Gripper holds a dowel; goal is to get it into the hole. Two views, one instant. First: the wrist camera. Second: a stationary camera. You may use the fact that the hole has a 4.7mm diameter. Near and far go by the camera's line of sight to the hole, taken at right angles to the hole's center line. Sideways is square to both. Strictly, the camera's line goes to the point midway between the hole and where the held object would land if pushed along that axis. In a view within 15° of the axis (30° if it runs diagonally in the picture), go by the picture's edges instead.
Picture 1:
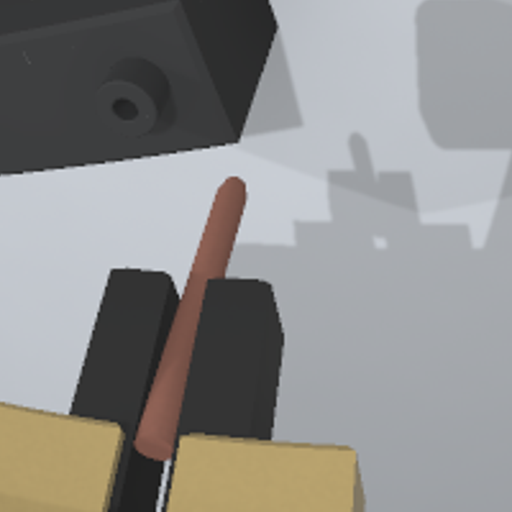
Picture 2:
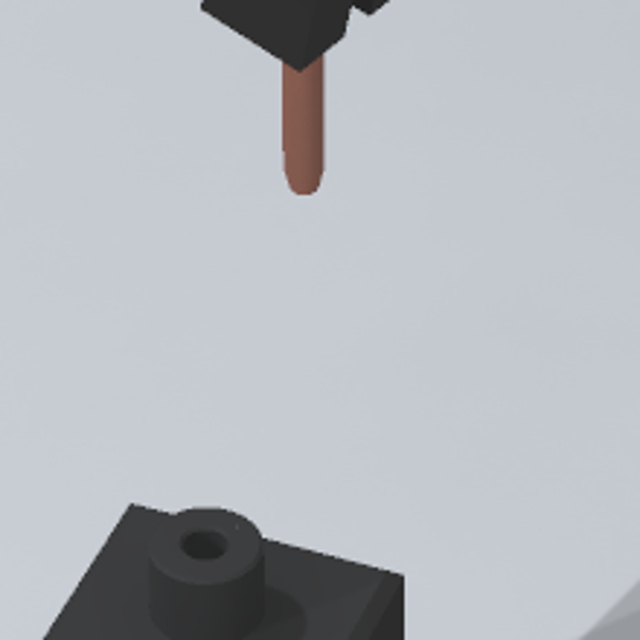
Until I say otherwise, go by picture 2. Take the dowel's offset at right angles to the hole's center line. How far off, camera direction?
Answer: 25 mm too far from the camera.
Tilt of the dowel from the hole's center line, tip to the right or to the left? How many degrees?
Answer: 0 deg
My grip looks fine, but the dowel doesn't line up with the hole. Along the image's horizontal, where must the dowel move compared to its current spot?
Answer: To the left of it.
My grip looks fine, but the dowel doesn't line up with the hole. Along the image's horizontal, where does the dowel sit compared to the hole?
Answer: To the right of it.
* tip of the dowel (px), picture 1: (235, 184)
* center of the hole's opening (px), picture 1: (124, 110)
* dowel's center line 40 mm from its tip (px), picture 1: (170, 396)
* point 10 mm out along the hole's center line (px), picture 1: (107, 141)
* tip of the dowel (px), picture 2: (304, 186)
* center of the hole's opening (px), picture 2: (205, 542)
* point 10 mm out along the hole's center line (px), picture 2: (203, 468)
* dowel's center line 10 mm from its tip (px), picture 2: (303, 109)
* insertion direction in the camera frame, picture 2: [0.03, 0.81, 0.58]
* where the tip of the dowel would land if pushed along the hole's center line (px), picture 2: (305, 387)
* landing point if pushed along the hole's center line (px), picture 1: (266, 87)
